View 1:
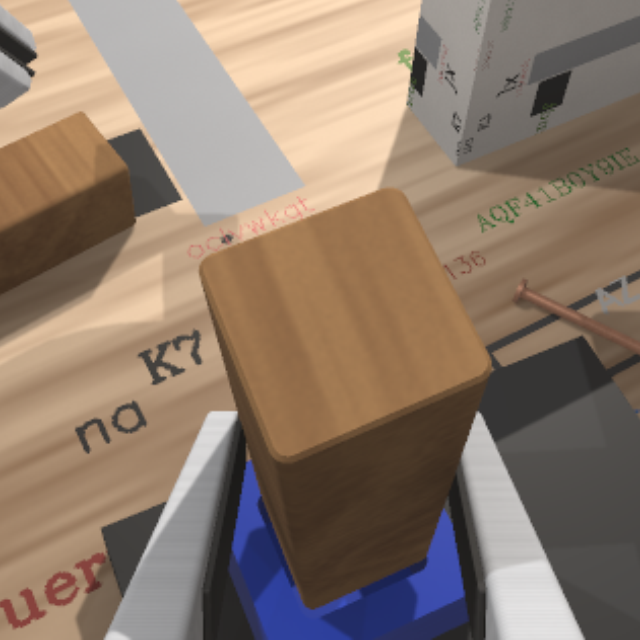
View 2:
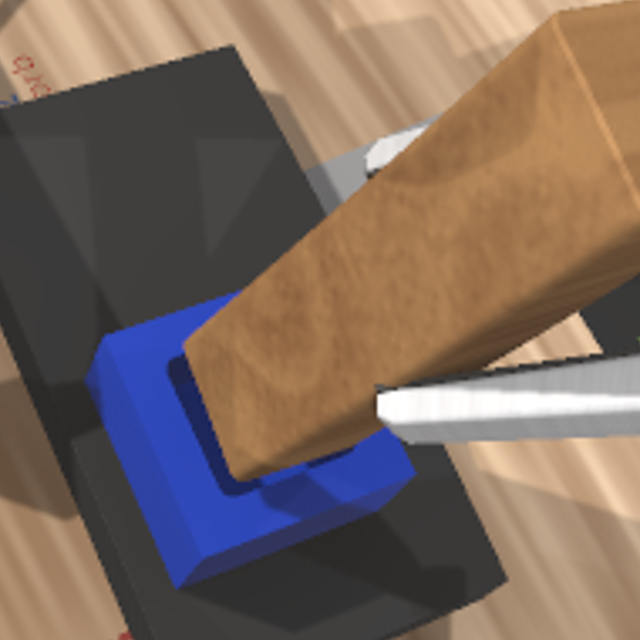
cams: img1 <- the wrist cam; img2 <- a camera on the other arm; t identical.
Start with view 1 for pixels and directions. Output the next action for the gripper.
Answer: Tilt the gripped part's tail end 11° to the far side, pivoting on its tip. Then slide it straight in.
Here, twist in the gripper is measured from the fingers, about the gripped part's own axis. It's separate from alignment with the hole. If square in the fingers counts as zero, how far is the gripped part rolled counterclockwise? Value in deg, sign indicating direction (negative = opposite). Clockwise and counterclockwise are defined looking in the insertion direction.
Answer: 23
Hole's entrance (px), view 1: x=341, y=531
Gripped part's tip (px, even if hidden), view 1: x=342, y=519
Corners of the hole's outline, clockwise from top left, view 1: x=253, y=497, x=372, y=448, x=432, y=566, x=306, y=623
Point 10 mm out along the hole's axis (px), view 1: x=345, y=505
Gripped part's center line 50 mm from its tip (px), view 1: x=342, y=427
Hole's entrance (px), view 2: x=261, y=405
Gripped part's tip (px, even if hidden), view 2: x=270, y=393
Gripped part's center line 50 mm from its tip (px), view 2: x=473, y=248
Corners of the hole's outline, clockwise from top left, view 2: x=161, y=361, x=295, y=315, x=360, y=449, x=225, y=501
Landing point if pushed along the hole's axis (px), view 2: x=261, y=405
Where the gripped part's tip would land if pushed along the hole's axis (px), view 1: x=341, y=531
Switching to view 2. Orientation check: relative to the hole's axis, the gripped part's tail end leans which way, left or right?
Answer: Right
